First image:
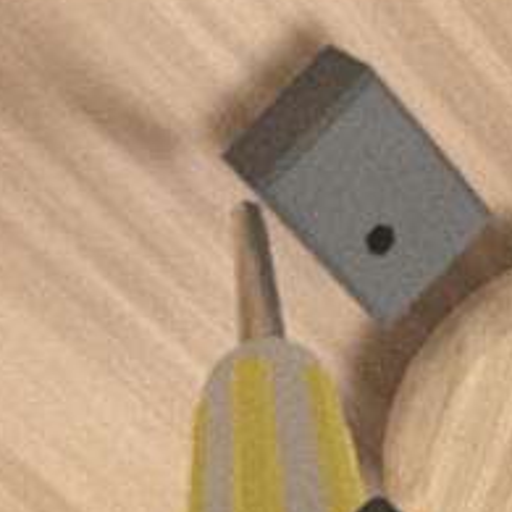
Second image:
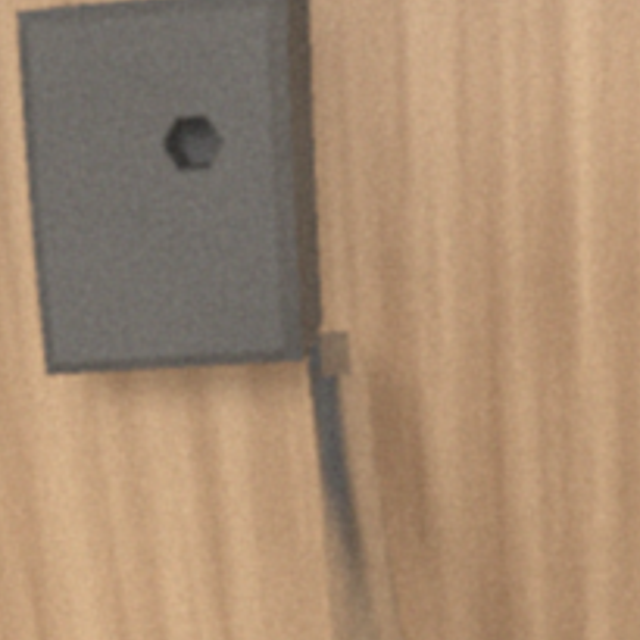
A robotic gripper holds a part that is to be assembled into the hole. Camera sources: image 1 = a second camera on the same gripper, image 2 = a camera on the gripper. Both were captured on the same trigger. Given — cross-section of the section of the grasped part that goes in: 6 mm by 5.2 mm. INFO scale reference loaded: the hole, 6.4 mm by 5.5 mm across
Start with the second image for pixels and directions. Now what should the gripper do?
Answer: Swing the part's rear end 7.9° left and 15.9° toward the top of the picture, pivoting on its tip. Shift the part 13.9 mm left and 23.1 mm toward the top of the picture. Then guide it straight in.
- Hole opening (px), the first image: (380, 239)
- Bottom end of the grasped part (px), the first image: (247, 215)
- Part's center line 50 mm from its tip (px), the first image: (257, 301)
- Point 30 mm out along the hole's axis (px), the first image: (454, 303)
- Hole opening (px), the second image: (191, 144)
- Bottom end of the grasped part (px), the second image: (334, 351)
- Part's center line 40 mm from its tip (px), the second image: (359, 577)
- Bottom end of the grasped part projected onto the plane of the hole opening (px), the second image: (335, 349)
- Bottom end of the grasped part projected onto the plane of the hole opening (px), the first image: (245, 214)
